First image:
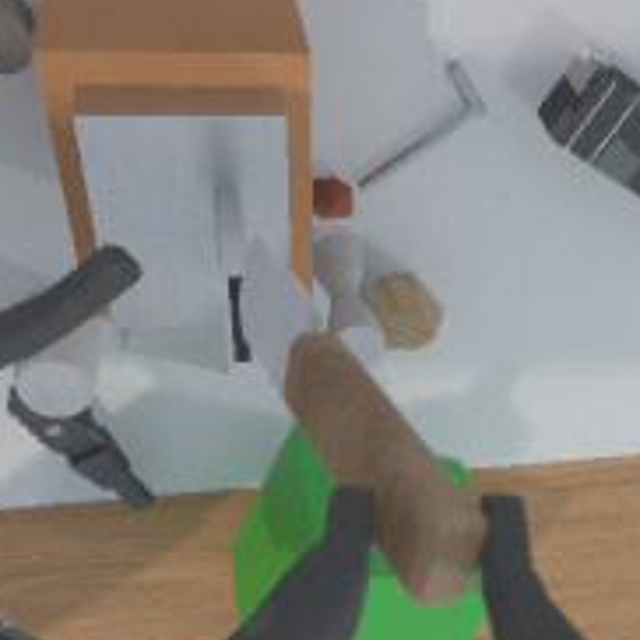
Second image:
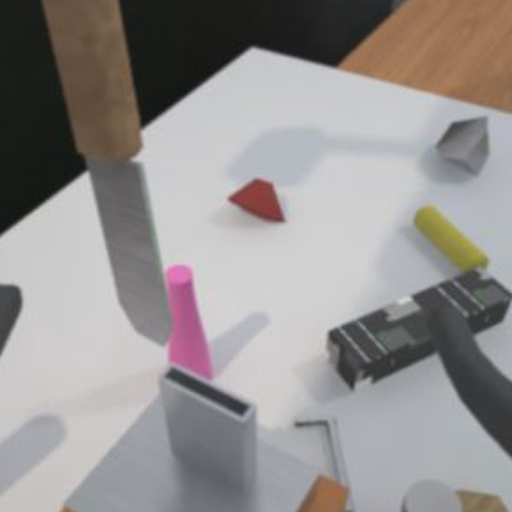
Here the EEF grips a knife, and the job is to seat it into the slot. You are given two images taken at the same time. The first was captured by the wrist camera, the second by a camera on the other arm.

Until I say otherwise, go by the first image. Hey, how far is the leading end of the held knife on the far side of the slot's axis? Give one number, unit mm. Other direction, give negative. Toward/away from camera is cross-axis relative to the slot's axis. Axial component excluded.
-19.4

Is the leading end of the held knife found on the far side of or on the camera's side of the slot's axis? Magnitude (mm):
Camera's side, 19.4 mm

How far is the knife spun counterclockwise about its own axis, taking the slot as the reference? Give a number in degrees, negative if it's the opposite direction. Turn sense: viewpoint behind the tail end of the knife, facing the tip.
-13

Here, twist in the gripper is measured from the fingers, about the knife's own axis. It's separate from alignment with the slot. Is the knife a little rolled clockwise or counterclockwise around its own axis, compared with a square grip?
Clockwise

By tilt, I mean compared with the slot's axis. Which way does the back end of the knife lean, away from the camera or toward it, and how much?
Toward the camera, 12 degrees.

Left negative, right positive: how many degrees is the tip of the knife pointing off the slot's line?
-12°

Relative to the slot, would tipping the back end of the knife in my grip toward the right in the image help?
No
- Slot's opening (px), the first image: [240, 320]
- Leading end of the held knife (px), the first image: [243, 275]
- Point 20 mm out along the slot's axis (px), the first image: [246, 369]
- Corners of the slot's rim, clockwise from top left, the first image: [227, 275], [246, 275], [251, 362], [234, 363]
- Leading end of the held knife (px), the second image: [150, 339]
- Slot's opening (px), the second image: [206, 391]
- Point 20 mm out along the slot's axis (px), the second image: [201, 344]
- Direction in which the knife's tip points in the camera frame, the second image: [0.09, 0.84, 0.53]
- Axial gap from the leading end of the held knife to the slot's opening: 9.2 mm
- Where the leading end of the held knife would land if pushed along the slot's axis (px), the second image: [154, 360]
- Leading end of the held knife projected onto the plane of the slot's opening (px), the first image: [241, 253]
